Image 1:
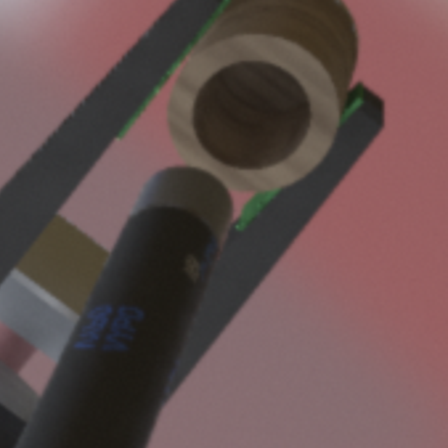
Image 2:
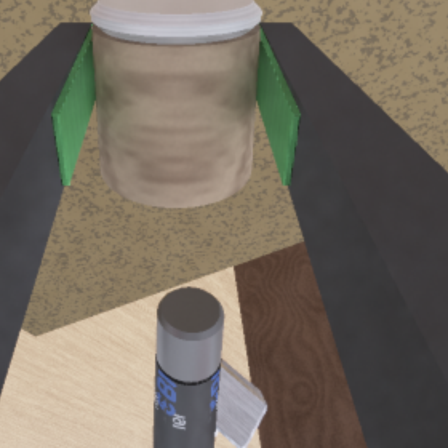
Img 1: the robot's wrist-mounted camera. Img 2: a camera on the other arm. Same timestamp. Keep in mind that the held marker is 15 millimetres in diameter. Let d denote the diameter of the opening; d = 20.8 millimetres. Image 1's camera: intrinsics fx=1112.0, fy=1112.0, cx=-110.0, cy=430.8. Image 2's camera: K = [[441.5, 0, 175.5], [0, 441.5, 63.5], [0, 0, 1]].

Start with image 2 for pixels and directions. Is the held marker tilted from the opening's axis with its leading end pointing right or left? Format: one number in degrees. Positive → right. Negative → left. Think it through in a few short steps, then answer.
Leading end at (190, 308)
30 mm back along its center line: (185, 412)
If it were straight, that would be at (189, 404)
The difference has a component of 4.5 px left
At about 4.15 px/mm, that's 4.5 / 4.15 = 1.1 mm
Its back end leans asin(1.1 / 30) = 2° that way, so its leading end points right
=> 2

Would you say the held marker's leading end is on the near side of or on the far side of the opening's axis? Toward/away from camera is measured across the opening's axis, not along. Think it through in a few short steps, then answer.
Image 2: leading end at (190, 308), opening at (175, 161)
Image 1: leading end at (186, 204), opening at (250, 116)
Let g be the gap along the axis, d the offset away from image 2's camera, and s the offset to the right in image 2
s ≈ 3.3 mm
In image 2 it looks 31.7 mm out along the axis: 0.86 g - 0.51 d + 0.01 s = 31.7
In image 1 it looks 15.5 mm out along the axis: 0.42 g - 0.87 d - 0.26 s = 15.5
Solving: g = 36.0 mm, d = -1.4 mm
=> near side

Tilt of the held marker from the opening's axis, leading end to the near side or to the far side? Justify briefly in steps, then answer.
Leading end at (190, 308)
30 mm back along its center line: (185, 412)
If it were straight, that would be at (189, 404)
The difference has a component of 8.2 px to the near side
At about 4.36 px/mm, that's 8.2 / 4.36 = 1.9 mm
Its back end leans asin(1.9 / 30) = 4° that way, so its leading end points to the far side
=> far side
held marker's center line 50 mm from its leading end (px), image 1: (99, 408)
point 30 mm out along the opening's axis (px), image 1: (216, 193)
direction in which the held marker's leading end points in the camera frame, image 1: [0.40, -0.66, 0.64]
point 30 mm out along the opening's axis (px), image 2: (175, 281)
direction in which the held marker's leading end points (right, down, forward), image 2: [0.04, -0.97, -0.25]
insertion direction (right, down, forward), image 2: [0.00, -0.95, -0.31]
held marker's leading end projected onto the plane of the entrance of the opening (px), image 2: (192, 165)
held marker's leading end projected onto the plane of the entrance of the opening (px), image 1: (230, 111)
